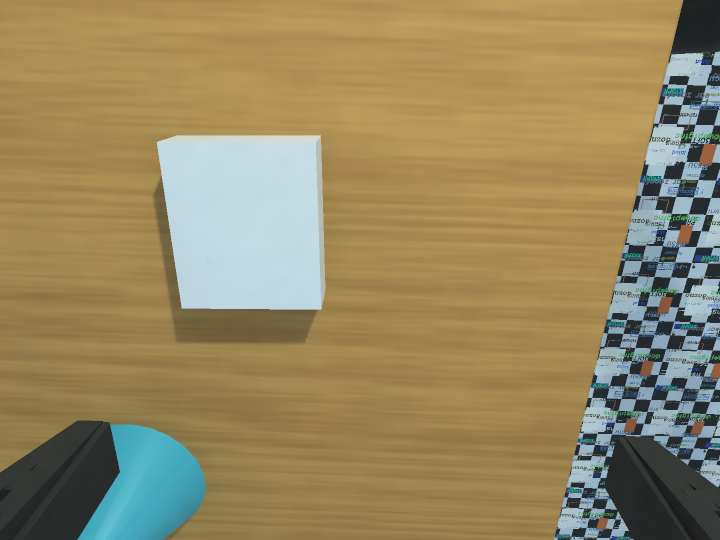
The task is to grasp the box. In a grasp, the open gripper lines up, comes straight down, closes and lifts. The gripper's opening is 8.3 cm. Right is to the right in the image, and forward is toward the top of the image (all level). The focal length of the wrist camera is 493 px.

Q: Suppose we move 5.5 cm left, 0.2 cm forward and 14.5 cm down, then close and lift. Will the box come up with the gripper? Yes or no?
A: Yes

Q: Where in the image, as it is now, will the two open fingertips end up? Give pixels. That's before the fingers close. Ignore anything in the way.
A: [150, 210] and [337, 214]
